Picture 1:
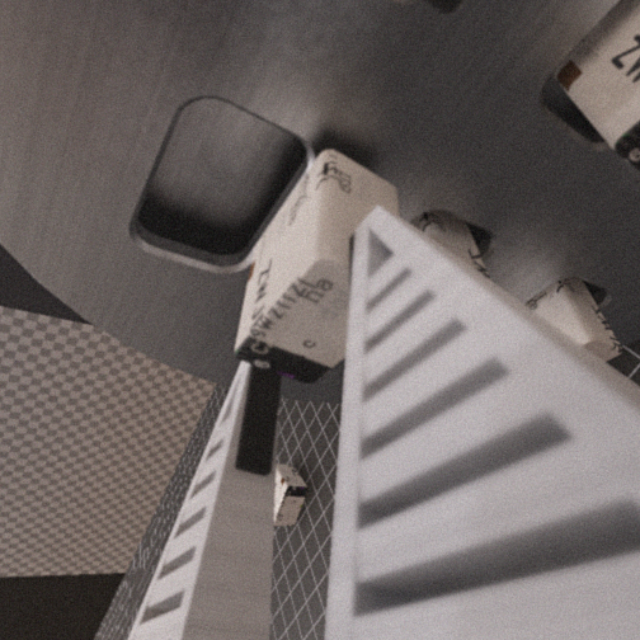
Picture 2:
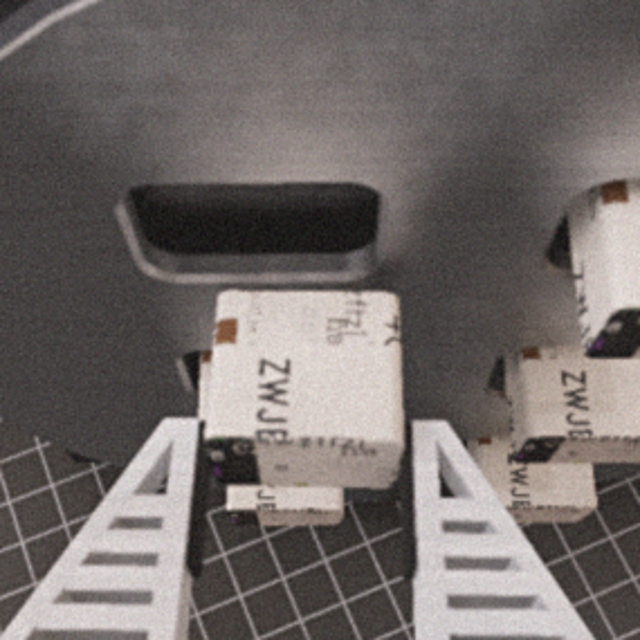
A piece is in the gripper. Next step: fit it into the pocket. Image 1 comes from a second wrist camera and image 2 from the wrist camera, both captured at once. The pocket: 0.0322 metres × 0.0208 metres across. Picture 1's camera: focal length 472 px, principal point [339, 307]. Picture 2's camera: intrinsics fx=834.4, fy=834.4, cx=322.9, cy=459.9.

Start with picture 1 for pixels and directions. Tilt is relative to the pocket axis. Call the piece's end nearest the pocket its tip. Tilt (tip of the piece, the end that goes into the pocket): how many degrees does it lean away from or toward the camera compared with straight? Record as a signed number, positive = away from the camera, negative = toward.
4°
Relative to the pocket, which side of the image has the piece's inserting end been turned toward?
Right
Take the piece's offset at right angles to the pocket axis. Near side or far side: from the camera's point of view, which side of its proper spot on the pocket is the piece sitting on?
Far side
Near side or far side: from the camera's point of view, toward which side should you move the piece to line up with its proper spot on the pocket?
Near side
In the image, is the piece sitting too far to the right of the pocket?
Yes
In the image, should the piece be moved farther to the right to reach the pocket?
No
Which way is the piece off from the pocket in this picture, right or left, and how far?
Right, 17.0 mm
